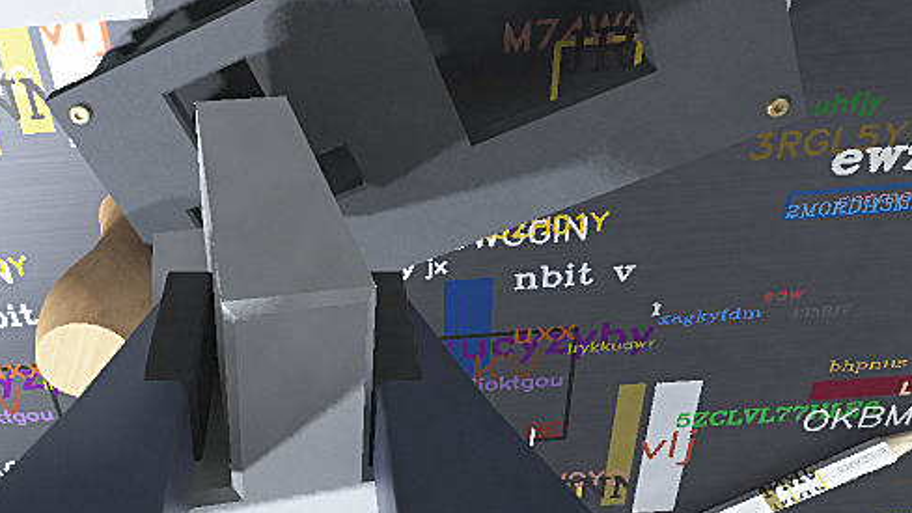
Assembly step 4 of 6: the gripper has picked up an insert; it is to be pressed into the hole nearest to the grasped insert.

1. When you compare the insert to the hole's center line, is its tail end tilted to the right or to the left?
right

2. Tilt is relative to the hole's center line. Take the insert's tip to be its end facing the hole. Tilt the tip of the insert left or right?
Right

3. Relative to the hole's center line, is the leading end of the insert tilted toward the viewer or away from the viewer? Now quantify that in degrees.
6° away

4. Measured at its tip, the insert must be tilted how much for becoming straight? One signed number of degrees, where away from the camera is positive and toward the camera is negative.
-6°

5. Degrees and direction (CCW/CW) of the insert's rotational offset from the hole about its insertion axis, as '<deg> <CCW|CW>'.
26 CW
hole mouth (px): x=248, y=151
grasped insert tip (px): x=243, y=184
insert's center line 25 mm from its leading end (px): x=259, y=250
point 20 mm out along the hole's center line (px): x=242, y=201
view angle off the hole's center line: 29°
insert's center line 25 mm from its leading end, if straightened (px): x=234, y=261
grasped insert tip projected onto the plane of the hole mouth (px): x=247, y=151
